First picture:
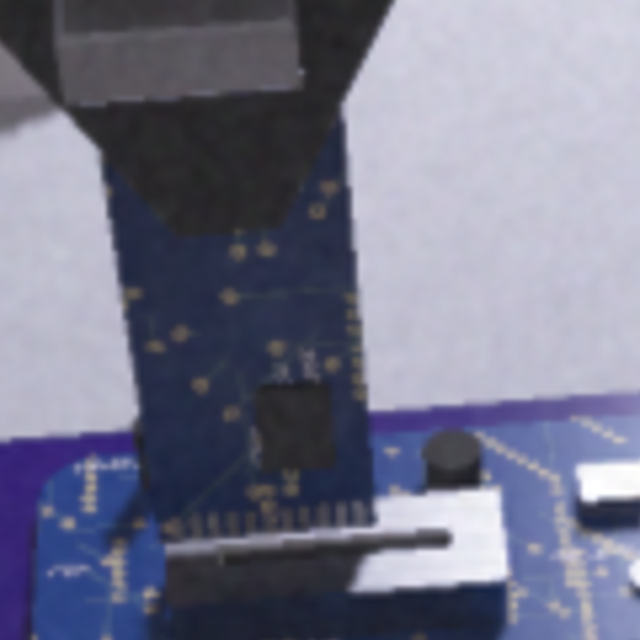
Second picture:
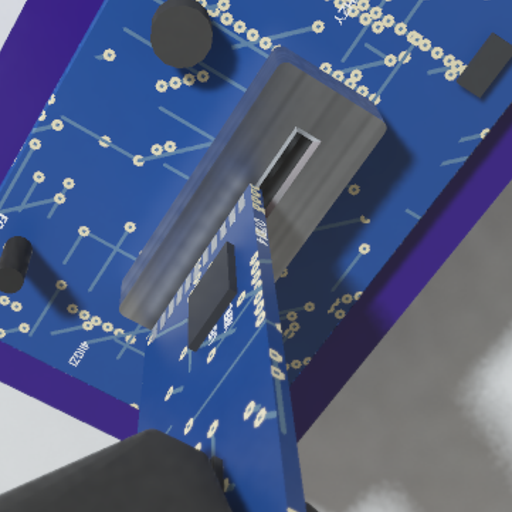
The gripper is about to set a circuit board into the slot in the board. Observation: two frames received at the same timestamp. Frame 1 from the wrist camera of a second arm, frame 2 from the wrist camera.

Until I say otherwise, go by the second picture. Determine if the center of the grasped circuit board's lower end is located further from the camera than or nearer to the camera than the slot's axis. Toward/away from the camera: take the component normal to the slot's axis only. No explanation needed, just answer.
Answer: further
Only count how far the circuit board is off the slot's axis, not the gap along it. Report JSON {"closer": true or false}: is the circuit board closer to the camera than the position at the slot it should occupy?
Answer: {"closer": false}
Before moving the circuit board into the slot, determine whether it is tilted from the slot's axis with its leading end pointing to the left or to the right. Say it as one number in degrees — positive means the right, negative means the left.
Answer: +1
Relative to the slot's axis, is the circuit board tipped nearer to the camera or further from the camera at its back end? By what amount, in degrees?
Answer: nearer, 1°
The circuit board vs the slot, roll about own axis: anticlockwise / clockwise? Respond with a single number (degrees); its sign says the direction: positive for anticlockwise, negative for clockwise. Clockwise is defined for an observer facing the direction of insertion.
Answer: +1
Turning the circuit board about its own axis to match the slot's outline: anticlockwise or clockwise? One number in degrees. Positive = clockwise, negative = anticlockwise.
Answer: +1
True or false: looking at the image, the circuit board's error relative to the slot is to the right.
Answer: False
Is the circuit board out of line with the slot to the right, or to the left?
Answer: left
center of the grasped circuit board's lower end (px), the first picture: [269, 531]
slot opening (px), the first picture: [335, 546]
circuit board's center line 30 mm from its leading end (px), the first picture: [243, 315]
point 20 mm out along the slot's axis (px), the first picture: [321, 408]
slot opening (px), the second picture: [246, 223]
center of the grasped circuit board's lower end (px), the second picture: [201, 266]
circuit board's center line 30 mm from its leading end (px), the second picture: [202, 403]
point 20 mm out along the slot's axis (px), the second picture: [257, 303]
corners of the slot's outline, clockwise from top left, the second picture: [297, 133], [313, 143], [199, 305], [184, 297]
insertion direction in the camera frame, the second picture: [0.00, -0.48, 0.88]
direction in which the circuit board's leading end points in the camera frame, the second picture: [0.01, -0.47, 0.88]
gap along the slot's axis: 1.2 mm
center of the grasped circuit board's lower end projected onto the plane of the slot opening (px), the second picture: [201, 261]
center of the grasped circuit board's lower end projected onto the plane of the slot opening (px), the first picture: [270, 539]
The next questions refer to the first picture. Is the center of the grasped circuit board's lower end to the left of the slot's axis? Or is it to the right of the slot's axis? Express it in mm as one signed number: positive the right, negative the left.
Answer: -7.1
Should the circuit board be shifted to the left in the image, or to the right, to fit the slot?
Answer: It should be shifted to the right.
